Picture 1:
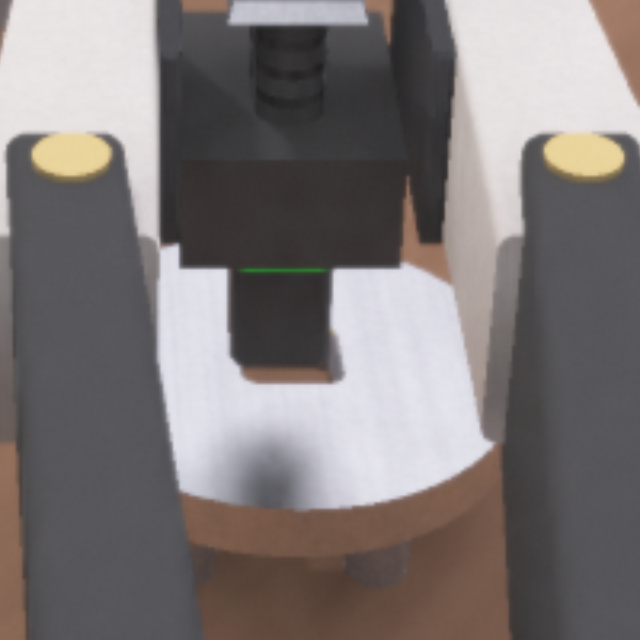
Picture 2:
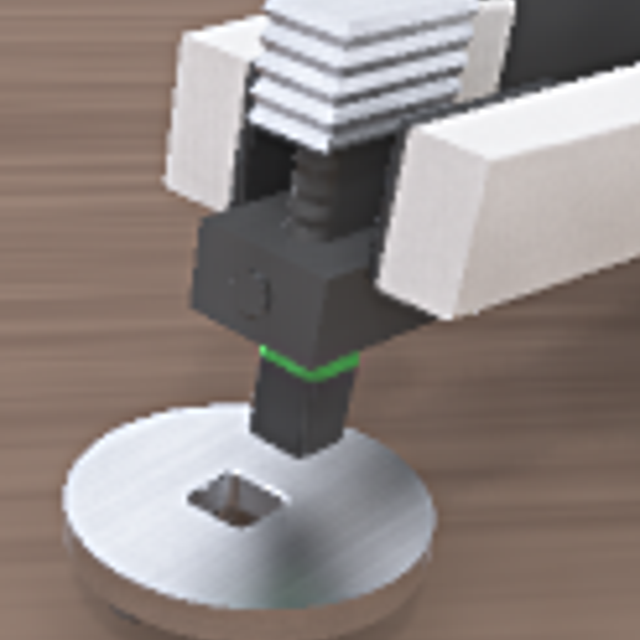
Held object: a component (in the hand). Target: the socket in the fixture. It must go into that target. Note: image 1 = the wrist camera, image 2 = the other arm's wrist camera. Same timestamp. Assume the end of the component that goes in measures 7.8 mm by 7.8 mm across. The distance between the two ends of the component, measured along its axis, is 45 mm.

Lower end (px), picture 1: [277, 337]
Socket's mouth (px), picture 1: [289, 353]
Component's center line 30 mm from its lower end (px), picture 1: [288, 7]
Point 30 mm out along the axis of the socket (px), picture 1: [310, 28]
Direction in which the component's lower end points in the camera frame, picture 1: [0.00, 0.87, 0.50]
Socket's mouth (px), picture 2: [236, 499]
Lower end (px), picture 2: [295, 435]
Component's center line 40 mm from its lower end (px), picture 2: [365, 54]
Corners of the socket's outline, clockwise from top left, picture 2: [182, 498], [233, 469], [291, 500], [240, 530]
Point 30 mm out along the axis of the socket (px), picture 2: [260, 236]
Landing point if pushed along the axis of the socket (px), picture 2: [289, 483]
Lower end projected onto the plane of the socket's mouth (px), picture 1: [273, 399]
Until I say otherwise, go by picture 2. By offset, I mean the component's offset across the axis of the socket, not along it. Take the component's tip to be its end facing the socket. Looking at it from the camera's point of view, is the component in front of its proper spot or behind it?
behind
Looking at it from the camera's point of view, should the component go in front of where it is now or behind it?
front
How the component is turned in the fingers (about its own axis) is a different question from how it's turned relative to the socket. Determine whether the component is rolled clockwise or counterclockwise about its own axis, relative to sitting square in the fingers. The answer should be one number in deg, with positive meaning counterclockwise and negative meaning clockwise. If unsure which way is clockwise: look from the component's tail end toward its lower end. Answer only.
0
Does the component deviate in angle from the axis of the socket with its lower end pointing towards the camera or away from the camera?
Towards
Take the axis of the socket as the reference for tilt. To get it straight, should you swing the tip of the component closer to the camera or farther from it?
farther
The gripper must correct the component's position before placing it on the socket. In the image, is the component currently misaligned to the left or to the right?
To the right
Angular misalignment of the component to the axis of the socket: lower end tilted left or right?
Left
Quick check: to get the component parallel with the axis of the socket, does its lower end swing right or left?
Right
